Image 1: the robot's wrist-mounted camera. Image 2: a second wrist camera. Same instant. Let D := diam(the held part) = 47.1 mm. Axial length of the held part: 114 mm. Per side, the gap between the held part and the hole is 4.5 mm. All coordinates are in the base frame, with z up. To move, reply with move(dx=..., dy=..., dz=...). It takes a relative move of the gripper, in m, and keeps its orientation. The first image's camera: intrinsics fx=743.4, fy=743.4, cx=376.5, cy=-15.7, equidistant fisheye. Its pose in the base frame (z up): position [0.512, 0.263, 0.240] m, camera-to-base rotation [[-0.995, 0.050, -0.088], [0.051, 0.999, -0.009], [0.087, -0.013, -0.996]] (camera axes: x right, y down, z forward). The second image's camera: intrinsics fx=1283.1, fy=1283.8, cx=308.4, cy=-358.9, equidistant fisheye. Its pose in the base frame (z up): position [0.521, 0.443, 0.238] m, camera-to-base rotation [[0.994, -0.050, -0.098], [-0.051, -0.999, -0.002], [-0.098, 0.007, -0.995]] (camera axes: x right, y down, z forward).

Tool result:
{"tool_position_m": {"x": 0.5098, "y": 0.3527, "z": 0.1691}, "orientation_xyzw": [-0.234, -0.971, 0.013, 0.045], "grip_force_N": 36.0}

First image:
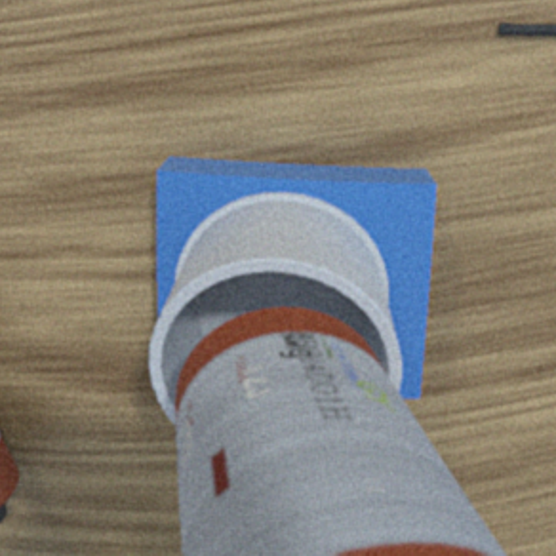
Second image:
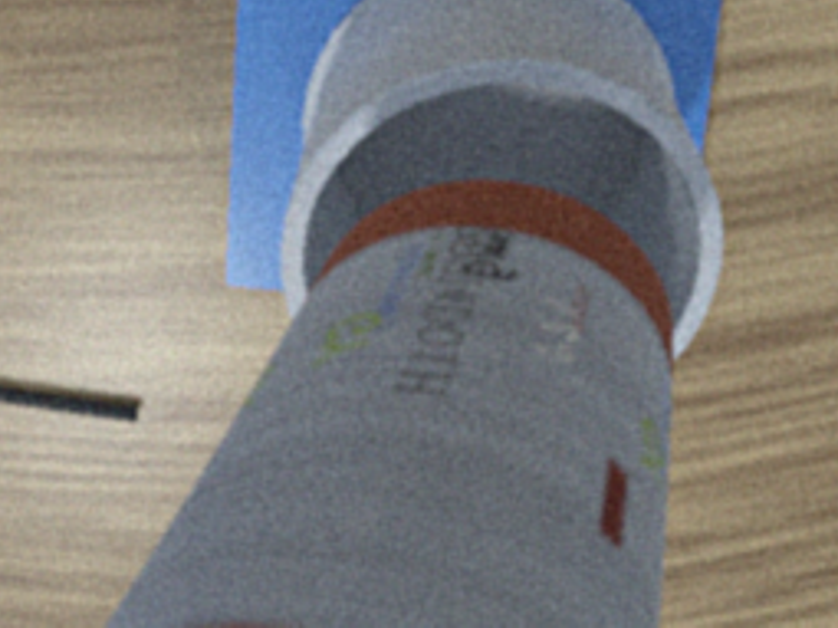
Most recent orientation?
[-0.234, -0.971, 0.013, 0.045]
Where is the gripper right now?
{"x": 0.5098, "y": 0.3527, "z": 0.1691}
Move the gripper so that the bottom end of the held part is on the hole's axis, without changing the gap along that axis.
move(dx=0.0020, dy=0.0022, dz=0.0000)
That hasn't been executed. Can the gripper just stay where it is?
move(dx=0.0000, dy=0.0000, dz=0.0000)
